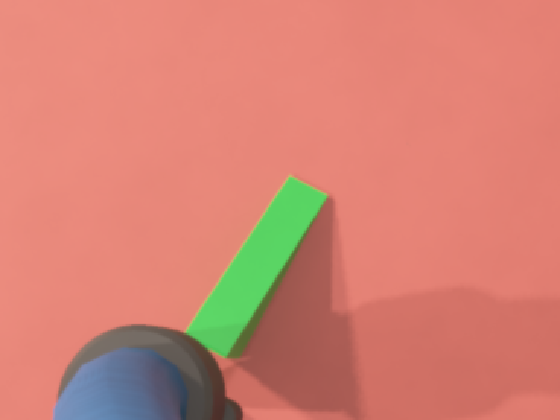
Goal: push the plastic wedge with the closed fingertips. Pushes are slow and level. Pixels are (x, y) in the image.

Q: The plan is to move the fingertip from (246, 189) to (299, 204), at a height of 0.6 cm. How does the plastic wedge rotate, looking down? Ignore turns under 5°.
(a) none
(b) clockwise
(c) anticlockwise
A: b

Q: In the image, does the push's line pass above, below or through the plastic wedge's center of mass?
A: Above it

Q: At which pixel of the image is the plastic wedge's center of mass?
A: (247, 287)

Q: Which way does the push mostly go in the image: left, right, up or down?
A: right
